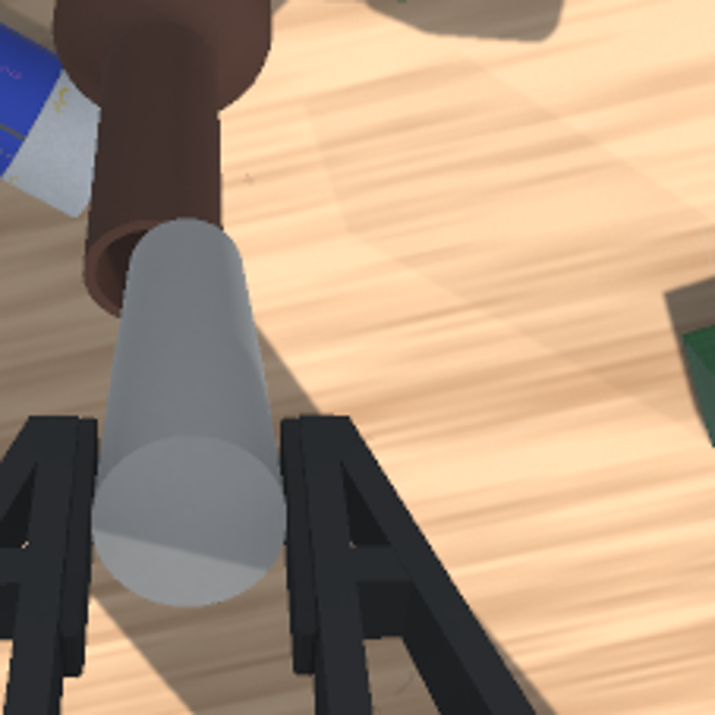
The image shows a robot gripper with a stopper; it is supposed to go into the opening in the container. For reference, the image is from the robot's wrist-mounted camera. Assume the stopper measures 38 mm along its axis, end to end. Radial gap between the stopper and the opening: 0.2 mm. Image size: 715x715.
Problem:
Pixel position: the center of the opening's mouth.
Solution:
[153, 274]
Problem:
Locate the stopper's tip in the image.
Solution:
[186, 272]
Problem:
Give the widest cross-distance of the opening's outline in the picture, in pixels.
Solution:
116 px
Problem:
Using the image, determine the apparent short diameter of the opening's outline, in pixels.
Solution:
86 px
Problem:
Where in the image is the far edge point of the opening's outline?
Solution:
[152, 316]
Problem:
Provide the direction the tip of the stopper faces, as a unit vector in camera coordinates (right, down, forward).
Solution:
[-0.03, -0.26, 0.97]
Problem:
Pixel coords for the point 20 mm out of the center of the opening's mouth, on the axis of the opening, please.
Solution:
[147, 421]
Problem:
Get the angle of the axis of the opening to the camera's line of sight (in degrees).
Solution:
43°
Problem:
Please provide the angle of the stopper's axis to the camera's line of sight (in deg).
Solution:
25°
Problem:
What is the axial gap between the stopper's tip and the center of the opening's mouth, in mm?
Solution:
12 mm
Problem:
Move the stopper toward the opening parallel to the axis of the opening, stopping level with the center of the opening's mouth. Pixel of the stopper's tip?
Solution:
[186, 193]
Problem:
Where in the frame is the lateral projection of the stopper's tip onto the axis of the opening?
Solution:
[150, 355]
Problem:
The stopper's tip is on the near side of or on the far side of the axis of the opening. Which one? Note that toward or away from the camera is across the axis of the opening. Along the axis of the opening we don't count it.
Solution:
Near side
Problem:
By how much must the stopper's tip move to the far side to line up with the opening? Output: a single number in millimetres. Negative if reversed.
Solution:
11
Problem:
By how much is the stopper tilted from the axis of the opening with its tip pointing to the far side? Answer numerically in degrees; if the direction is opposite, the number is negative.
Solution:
18
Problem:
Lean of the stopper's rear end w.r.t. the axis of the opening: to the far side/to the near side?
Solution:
Near side
